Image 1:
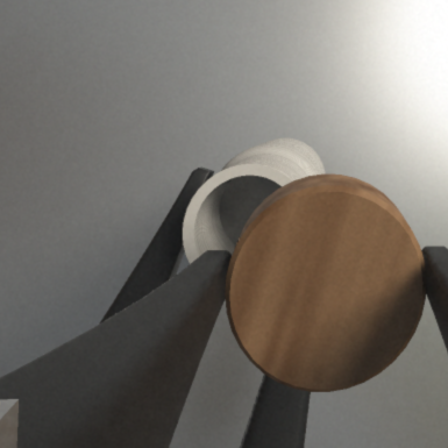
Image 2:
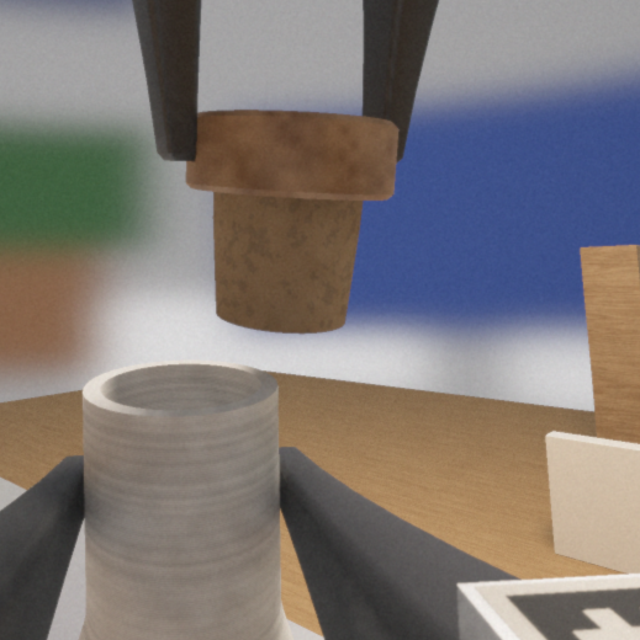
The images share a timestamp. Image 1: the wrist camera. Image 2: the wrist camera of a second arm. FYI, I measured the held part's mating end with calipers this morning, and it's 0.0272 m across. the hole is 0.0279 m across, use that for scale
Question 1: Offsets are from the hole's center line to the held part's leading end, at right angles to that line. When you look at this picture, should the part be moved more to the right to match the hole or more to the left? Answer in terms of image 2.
left
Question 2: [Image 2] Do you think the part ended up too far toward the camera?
No
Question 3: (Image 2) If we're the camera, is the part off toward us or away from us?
away from us
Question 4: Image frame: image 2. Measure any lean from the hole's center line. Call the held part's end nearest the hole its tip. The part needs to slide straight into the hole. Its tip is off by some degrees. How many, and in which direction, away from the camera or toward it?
4.0 degrees, away from the camera.
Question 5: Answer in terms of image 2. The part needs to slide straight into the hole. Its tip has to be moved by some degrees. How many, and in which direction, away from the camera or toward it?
4.0 degrees, toward the camera.
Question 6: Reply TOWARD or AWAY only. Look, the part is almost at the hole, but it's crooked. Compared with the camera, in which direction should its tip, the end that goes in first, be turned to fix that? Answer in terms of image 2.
TOWARD
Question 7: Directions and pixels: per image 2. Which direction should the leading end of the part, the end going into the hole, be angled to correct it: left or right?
right
